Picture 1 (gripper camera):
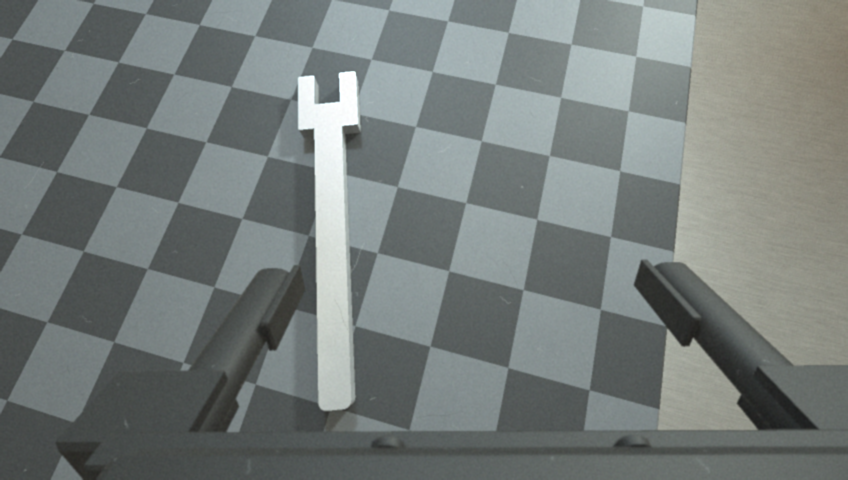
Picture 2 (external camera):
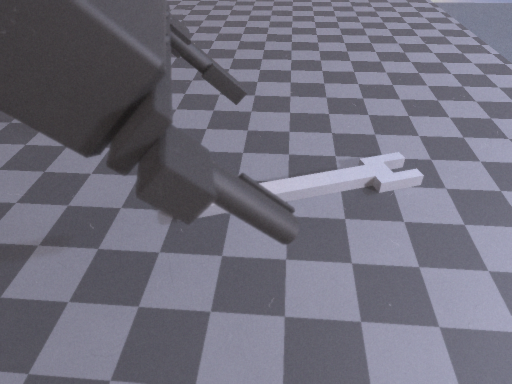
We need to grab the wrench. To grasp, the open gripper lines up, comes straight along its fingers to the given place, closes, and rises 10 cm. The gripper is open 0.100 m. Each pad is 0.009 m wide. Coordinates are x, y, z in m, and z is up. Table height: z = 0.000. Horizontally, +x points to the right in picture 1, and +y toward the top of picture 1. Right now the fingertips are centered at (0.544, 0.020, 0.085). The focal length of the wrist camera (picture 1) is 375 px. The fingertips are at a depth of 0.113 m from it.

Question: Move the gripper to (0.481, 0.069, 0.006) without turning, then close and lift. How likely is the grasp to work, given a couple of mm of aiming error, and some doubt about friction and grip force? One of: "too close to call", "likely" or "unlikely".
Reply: likely

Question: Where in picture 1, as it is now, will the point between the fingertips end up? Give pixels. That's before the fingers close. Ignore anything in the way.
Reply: (336, 212)

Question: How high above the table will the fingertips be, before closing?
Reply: 0.006 m
